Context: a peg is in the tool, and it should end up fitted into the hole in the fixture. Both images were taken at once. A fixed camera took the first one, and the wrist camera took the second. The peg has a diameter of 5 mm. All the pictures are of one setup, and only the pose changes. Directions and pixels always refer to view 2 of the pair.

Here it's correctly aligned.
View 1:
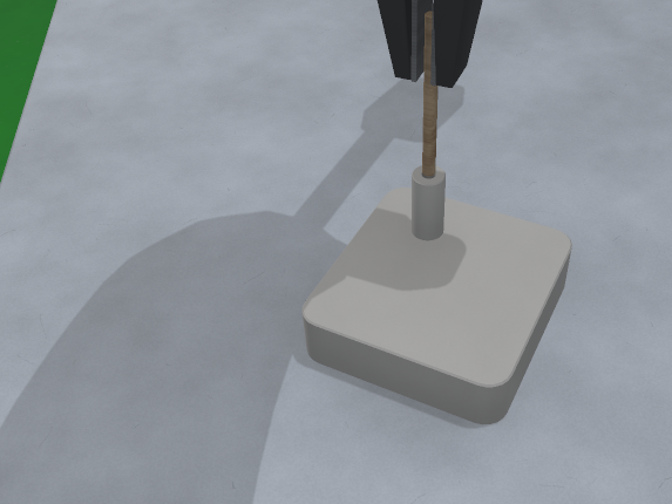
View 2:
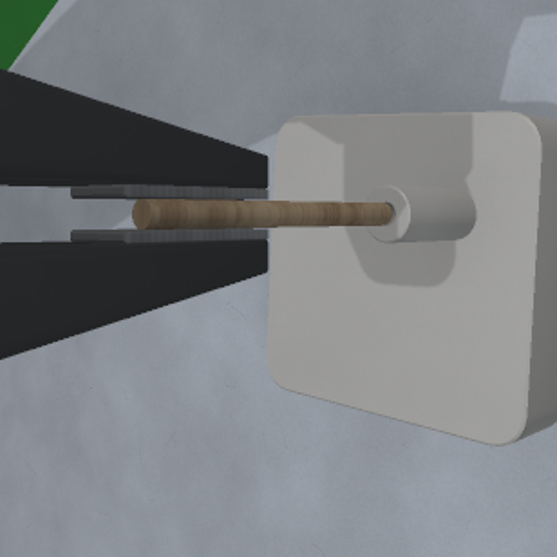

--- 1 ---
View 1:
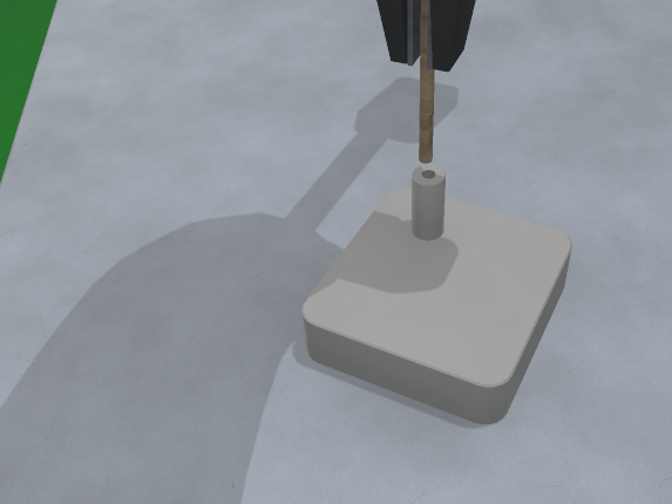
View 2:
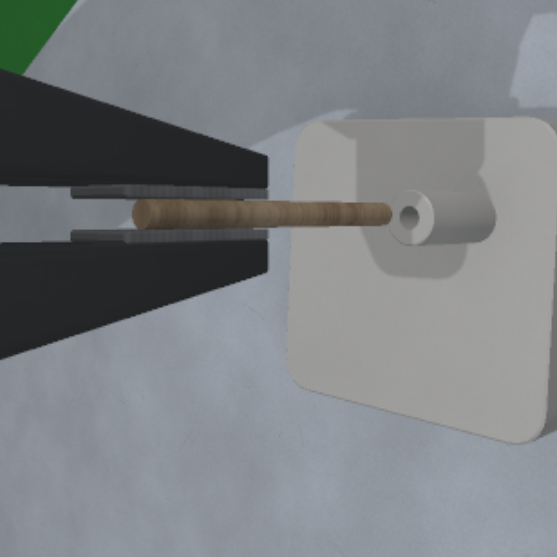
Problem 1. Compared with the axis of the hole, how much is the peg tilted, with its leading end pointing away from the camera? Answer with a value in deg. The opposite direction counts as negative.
0
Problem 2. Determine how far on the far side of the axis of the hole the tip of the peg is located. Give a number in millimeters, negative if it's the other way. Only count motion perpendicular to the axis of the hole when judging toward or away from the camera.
+1.5
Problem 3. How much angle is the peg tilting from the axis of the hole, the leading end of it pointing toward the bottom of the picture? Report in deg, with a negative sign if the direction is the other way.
0
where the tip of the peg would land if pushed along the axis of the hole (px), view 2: (403, 214)

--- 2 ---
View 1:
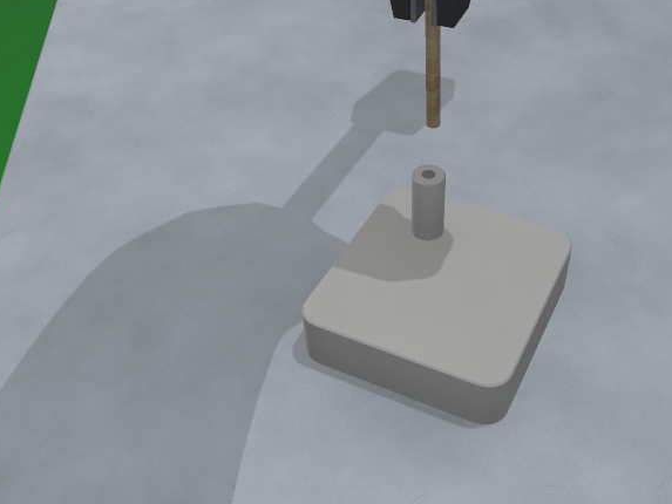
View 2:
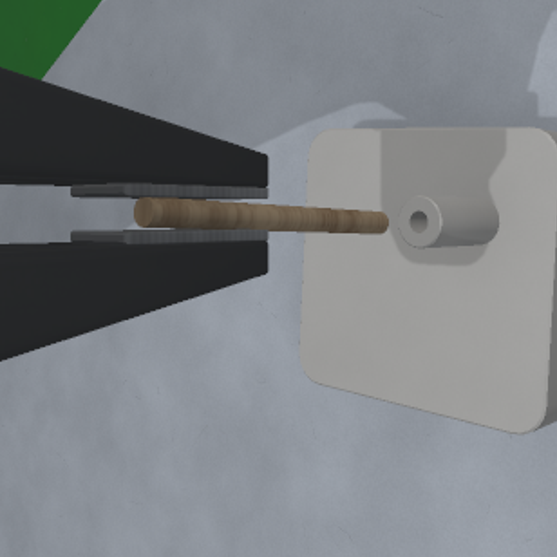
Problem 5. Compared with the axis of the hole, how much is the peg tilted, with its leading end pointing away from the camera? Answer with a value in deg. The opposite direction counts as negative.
+1
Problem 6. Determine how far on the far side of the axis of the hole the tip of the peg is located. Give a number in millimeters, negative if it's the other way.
-3.6
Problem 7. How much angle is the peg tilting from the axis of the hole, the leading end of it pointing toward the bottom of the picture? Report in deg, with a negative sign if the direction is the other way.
+2
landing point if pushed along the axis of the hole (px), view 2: (431, 222)

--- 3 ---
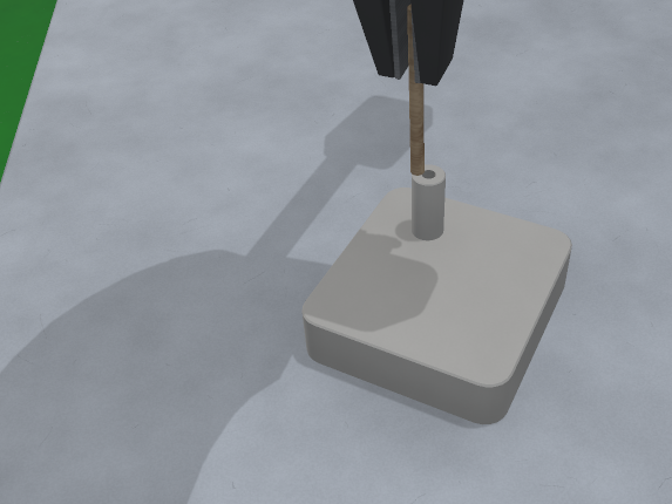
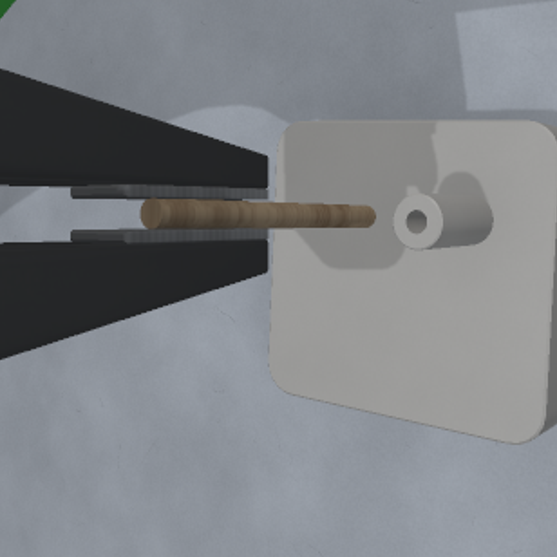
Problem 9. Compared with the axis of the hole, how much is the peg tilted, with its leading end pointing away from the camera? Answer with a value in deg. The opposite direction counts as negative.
0
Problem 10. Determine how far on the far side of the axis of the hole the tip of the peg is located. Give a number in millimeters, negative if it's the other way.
+8.7
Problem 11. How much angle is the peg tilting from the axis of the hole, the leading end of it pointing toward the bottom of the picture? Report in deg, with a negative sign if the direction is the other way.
+1
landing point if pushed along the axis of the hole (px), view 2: (383, 216)

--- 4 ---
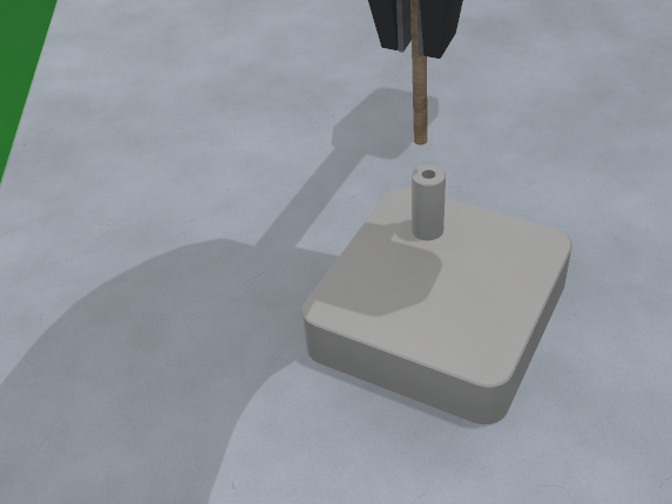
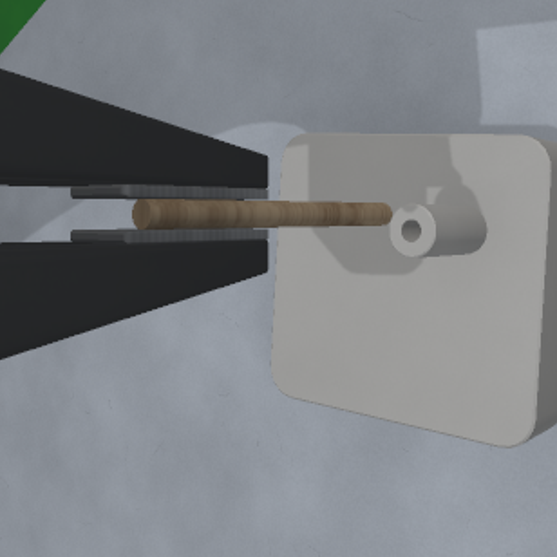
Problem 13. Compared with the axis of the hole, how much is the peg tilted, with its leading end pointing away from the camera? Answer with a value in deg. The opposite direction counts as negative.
-5
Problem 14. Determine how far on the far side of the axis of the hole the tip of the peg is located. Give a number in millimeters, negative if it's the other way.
-0.9
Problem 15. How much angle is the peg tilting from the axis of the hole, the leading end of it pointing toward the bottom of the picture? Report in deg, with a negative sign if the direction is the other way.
0
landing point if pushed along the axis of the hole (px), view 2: (414, 214)
